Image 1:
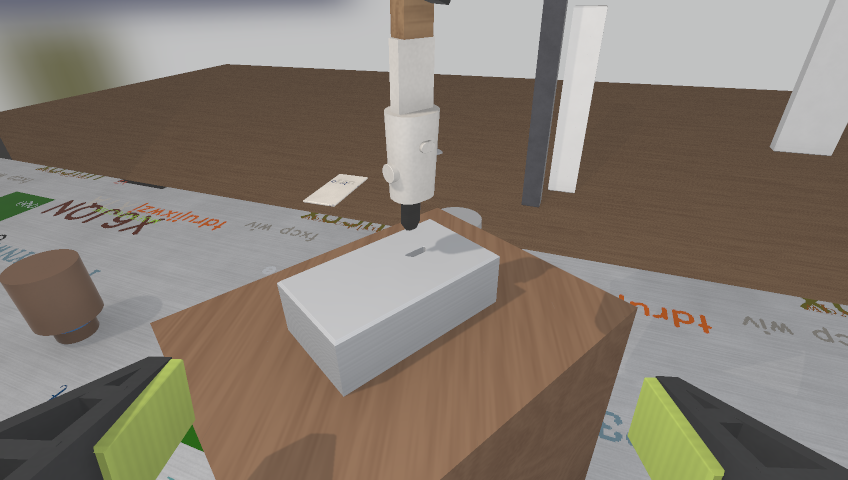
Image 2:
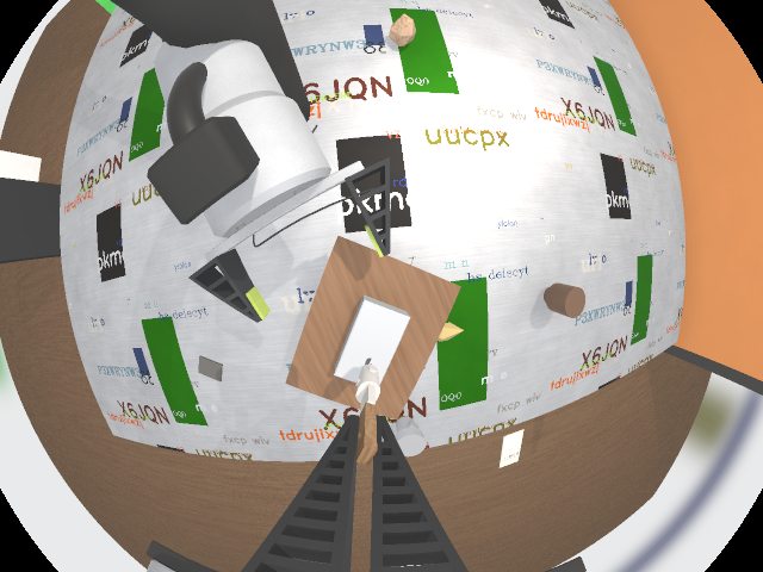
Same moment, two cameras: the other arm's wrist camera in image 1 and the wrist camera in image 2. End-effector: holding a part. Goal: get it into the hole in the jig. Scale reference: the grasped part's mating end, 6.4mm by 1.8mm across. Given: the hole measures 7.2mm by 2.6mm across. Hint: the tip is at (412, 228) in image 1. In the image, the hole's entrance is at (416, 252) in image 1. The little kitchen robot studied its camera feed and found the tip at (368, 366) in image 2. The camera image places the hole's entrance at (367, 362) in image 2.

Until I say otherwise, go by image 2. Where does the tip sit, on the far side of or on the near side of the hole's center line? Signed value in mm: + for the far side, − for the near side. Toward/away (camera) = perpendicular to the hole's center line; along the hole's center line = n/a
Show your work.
Image 2: tip at (368, 366), hole at (367, 362)
Image 1: tip at (412, 228), hole at (416, 252)
Let g be the gap along the axis, d the offset away from image 2's camera, and s the offset to the right in image 2
s ≈ 0.6 mm
In image 2 it looks 2.3 mm out along the axis: 0.41 g + 0.91 d = 2.3
In image 1 it looks 6.5 mm out along the axis: 0.84 g + 0.48 d + 0.24 s = 6.5
Solving: g = 8.2 mm, d = -1.2 mm
Answer: -1.2

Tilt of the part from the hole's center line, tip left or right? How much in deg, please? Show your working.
Tip at (368, 366)
50 mm back along its center line: (367, 412)
If it were straight, that would be at (373, 414)
The difference has a component of 5.8 px left
At about 2.36 px/mm, that's 5.8 / 2.36 = 2.5 mm
Its tail end leans asin(2.5 / 50) = 3° that way, so its tip points right
Answer: 3 degrees right

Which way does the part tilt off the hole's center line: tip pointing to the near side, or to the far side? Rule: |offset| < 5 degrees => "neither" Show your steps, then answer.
If it were straight, the part would be seen about 25° from end-on
It's seen about 24° from end-on
Its tail end leans 25 - 24 = 1° to the near side, so its tip points to the far side
Answer: neither
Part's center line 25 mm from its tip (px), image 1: (412, 141)
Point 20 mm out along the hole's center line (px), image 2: (368, 377)
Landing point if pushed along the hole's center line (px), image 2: (368, 360)
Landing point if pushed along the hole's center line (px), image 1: (413, 253)
